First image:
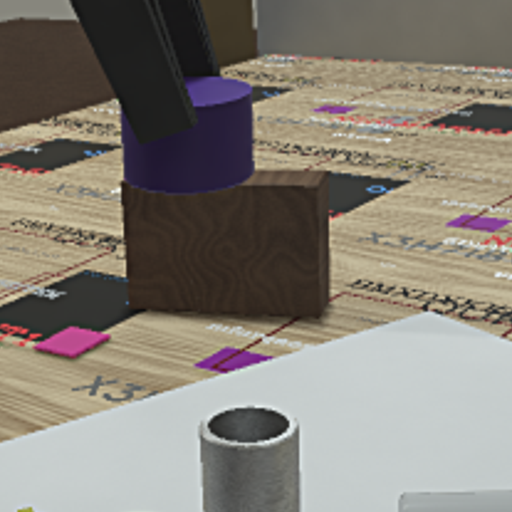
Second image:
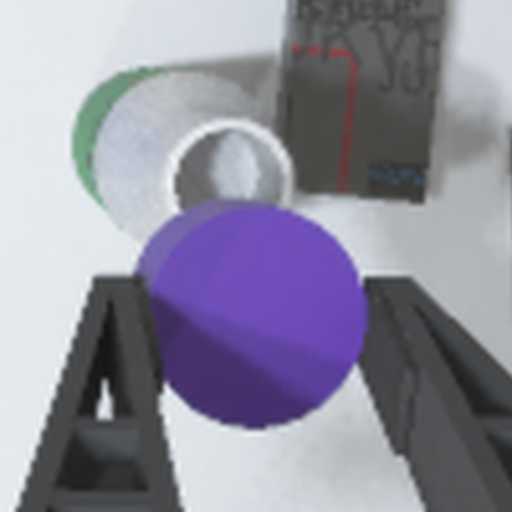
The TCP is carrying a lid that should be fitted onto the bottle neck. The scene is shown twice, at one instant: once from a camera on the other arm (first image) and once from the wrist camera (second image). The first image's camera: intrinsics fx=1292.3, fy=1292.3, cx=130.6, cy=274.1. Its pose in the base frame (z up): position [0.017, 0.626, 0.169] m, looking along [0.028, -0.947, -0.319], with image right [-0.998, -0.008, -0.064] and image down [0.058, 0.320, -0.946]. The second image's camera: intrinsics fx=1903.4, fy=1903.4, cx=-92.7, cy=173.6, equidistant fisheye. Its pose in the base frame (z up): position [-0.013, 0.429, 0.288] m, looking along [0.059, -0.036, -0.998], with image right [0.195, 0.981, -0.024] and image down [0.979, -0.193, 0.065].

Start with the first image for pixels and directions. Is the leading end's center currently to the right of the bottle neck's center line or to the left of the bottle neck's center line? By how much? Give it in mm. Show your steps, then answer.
Leading end at (189, 174), bottle neck at (248, 424)
Gap along the axis ≈ 36.1 mm
Pushed straight on, it lands at (200, 408)
Its miss has a component of 46.9 px left
Scale that way ≈ 6.79 px/mm
Offset = 46.9 / 6.79 = 6.9 mm
Final answer: 6.9 mm left
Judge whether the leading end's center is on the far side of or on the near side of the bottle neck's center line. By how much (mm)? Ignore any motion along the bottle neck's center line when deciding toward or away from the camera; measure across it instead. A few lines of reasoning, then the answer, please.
Leading end at (189, 174), bottle neck at (248, 424)
Gap along the axis ≈ 36.1 mm
Pushed straight on, it lands at (200, 408)
Its miss has a component of 17.7 px to the far side
Scale that way ≈ 2.89 px/mm
Offset = 17.7 / 2.89 = 6.1 mm
Final answer: 6.1 mm to the far side
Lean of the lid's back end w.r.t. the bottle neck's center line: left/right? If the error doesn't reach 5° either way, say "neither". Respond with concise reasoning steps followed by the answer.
Leading end at (189, 174)
10 mm back along its center line: (186, 105)
If it were straight, that would be at (185, 104)
The difference has a component of 0.6 px right
At about 7.23 px/mm, that's 0.6 / 7.23 = 0.1 mm
Its back end leans asin(0.1 / 10) = 1° that way, so its leading end points left
Final answer: neither
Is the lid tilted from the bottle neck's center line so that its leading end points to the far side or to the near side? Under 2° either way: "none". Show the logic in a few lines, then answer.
If it were straight, the lid would be seen about 76° from end-on
It's seen about 73° from end-on
Its back end leans 76 - 73 = 3° to the near side, so its leading end points to the far side
Final answer: Far side
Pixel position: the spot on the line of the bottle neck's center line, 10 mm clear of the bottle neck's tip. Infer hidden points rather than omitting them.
(246, 360)
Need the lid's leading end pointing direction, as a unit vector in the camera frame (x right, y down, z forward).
[0.06, 0.93, 0.36]
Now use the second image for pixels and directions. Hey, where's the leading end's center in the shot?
(230, 301)
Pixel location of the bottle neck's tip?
(229, 184)
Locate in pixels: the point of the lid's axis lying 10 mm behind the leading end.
(253, 315)
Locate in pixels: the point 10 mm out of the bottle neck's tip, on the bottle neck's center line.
(243, 191)
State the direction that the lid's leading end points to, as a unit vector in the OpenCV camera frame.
[-0.02, -0.05, 1.00]
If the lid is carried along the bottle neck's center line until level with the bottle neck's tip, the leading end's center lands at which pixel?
(181, 257)
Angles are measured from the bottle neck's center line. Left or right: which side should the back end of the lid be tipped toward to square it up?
Left
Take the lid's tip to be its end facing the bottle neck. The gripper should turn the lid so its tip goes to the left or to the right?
So the tip goes to the right.
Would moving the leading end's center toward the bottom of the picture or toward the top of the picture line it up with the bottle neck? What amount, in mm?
7.8 mm up
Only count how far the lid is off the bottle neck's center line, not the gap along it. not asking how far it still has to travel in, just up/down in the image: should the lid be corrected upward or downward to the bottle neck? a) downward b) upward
b
